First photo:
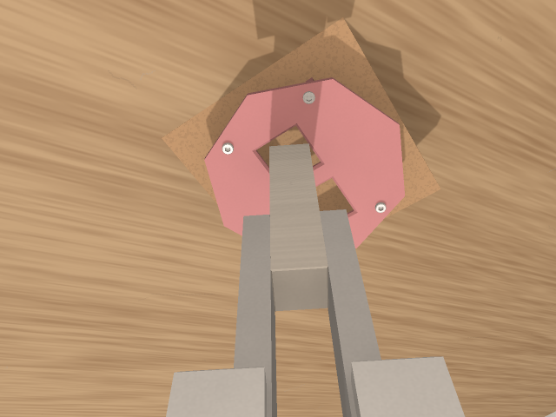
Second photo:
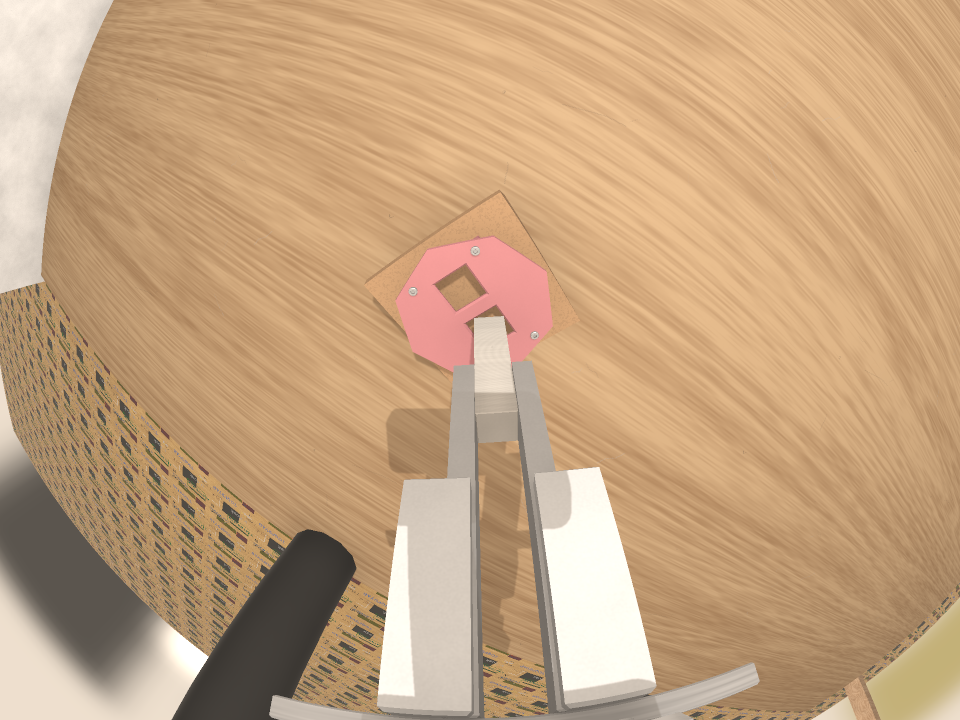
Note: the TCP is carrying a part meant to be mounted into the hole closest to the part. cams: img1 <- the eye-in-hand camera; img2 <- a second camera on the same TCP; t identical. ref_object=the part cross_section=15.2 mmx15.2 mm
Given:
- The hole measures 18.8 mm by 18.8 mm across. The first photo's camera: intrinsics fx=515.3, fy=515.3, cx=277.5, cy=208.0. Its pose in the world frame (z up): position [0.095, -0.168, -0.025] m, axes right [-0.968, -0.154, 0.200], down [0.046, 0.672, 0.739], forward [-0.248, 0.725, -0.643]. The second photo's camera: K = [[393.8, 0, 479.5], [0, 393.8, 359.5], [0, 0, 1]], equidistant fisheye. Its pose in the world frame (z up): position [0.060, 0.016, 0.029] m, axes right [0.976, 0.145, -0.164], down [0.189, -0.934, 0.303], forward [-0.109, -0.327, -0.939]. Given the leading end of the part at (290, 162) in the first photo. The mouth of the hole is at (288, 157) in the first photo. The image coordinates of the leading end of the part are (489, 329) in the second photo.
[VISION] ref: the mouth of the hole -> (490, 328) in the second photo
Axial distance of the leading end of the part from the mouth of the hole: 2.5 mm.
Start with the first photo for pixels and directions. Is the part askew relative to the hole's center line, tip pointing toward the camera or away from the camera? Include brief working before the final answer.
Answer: If it were straight, the part would be seen about 26° from end-on
It's seen about 28° from end-on
Its tail end leans 28 - 26 = 2° away from the camera, so its tip points toward the camera
Final answer: Toward
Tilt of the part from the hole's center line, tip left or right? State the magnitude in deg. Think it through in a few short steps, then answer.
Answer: Tip at (290, 162)
50 mm back along its center line: (296, 238)
If it were straight, that would be at (293, 233)
The difference has a component of 2.3 px right
At about 3.24 px/mm, that's 2.3 / 3.24 = 0.7 mm
Its tail end leans asin(0.7 / 50) = 1° that way, so its tip points left
Final answer: Left, 1°
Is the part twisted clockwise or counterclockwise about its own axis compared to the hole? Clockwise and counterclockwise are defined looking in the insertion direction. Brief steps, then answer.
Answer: Across its tip, its midline runs from (270, 163) to (309, 160)
Matched to the hole, that would run from (273, 171) to (306, 152)
So it's rolled about 30° clockwise
Final answer: Clockwise
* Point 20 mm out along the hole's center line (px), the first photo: (289, 181)
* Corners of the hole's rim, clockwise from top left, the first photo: (255, 151), (296, 126), (321, 163), (281, 186)
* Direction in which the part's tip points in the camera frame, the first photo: [-0.02, -0.55, 0.83]
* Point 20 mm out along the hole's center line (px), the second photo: (492, 350)
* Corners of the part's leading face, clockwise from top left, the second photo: (473, 317), (503, 315), (504, 341), (475, 343)
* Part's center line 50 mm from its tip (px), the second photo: (494, 389)
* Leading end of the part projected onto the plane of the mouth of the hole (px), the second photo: (489, 327)
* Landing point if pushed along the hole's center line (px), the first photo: (289, 159)
